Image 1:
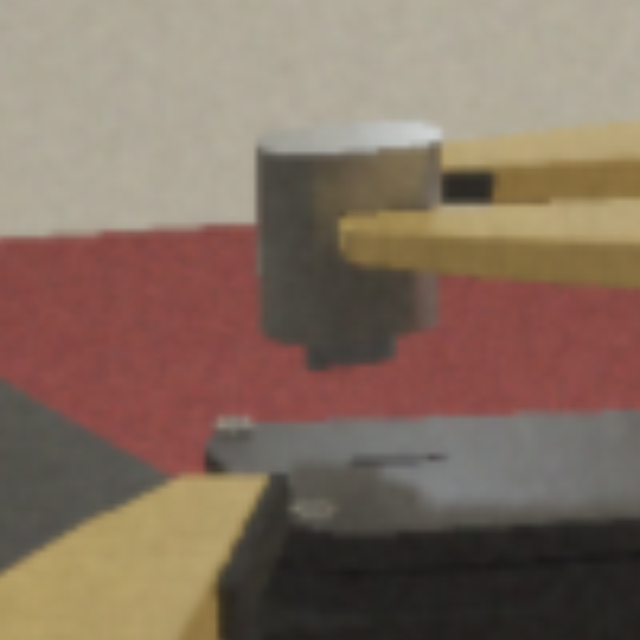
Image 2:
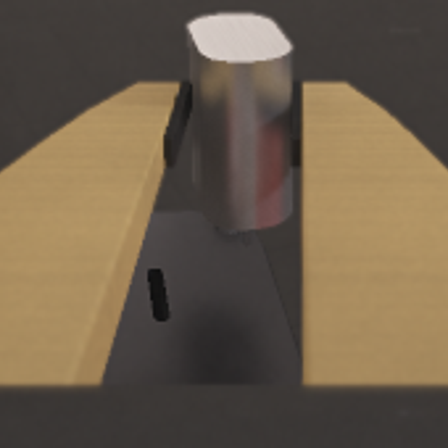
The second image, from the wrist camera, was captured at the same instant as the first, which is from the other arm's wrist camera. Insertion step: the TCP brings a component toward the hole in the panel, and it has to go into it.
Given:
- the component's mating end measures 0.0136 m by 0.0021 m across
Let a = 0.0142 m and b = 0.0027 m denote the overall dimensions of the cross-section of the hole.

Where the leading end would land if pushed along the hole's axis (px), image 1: [346, 433]
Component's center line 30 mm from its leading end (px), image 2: [238, 55]
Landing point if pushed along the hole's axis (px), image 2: [235, 279]
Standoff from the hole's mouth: 10.2 mm
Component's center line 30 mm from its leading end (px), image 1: [348, 159]
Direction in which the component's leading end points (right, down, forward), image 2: [0.00, 0.97, 0.23]
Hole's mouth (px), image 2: [158, 293]
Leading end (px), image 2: [241, 227]
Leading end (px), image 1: [350, 364]
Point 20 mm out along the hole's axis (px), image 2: [166, 186]
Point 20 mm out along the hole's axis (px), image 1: [407, 319]
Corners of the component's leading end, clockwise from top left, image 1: [306, 367], [390, 356], [395, 361], [310, 372]

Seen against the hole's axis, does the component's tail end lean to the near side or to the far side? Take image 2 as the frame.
Far side

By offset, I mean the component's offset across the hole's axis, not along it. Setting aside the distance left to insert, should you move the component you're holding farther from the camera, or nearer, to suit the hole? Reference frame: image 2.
Nearer

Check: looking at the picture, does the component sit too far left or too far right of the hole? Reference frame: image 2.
Too far right
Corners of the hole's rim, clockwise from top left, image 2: [146, 269], [162, 268], [171, 320], [153, 321]

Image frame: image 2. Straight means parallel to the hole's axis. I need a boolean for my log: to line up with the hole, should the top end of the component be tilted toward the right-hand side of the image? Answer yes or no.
yes

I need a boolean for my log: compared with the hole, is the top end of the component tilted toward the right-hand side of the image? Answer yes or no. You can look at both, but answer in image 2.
no
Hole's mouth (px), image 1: [398, 460]

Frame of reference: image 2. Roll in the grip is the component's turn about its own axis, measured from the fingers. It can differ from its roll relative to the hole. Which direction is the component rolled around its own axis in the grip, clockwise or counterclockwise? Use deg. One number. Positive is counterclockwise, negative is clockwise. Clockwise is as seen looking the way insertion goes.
13
